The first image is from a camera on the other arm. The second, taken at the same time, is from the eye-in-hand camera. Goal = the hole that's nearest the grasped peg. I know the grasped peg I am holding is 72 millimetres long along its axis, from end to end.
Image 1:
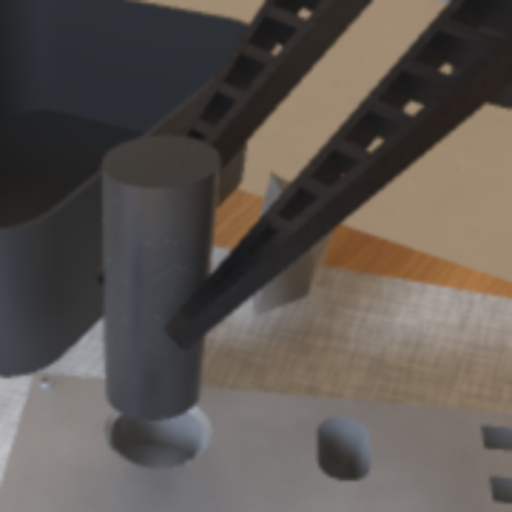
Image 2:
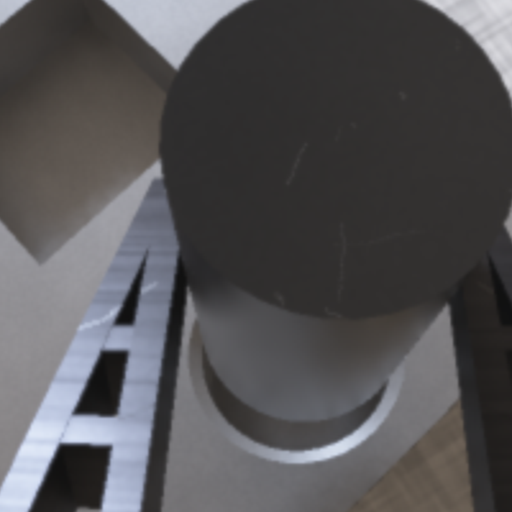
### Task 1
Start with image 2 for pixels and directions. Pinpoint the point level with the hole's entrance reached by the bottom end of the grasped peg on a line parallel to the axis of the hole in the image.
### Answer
(305,342)

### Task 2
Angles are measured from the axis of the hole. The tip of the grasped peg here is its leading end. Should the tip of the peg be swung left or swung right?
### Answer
It should be swung right.

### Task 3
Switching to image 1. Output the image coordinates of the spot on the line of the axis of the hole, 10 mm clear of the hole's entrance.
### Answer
(159,406)

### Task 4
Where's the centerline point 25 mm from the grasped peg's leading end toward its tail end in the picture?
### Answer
(155,321)

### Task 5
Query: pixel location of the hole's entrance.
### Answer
(157,429)

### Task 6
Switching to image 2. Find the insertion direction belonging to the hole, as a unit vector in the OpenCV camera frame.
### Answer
[0.00, 0.38, 0.93]

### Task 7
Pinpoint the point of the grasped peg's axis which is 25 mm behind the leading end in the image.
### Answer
(312,278)

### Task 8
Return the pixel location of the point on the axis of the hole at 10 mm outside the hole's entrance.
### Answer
(295,342)

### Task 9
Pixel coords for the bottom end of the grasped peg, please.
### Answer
(303,319)

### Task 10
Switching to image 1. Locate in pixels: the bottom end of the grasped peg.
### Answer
(152,390)

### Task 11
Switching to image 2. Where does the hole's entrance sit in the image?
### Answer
(296,355)

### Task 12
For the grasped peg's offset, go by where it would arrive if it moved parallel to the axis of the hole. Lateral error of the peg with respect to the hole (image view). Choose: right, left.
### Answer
Right

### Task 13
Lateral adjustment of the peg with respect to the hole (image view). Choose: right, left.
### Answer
Left

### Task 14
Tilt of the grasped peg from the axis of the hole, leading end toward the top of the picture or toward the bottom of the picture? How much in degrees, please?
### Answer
Up, 1 degree

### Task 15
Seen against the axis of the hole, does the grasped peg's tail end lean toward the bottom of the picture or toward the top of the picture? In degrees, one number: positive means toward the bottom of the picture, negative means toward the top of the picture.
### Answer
+1

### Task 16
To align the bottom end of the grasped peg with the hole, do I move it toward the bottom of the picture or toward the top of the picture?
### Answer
Down

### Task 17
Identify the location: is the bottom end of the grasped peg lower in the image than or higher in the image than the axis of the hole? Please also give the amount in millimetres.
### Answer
Higher, 2.0 mm

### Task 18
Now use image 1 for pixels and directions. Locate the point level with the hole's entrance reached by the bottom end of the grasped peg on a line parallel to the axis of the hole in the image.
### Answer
(150,430)

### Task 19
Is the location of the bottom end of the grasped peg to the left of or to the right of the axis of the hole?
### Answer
Left

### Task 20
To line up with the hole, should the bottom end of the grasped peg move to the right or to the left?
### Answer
Right

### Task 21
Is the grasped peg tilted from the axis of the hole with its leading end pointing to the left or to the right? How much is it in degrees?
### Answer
Right, 1 degree

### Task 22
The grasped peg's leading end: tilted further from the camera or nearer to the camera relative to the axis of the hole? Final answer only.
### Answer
Nearer

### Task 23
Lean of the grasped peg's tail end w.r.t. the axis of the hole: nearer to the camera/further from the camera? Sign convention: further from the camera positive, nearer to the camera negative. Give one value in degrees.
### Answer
+3
